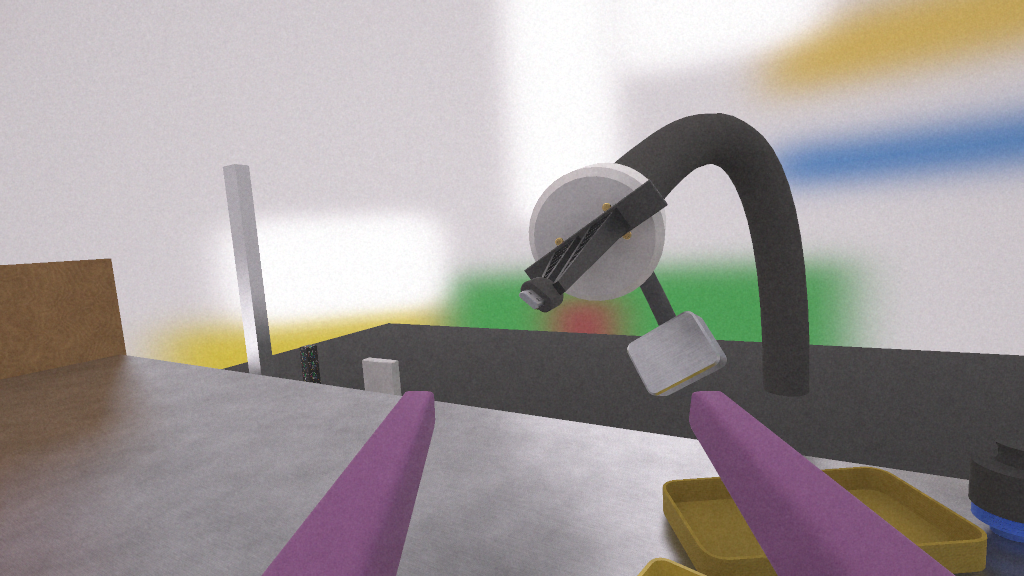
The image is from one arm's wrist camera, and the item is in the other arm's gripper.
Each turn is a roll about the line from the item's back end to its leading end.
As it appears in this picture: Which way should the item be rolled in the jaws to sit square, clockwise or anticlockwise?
clockwise
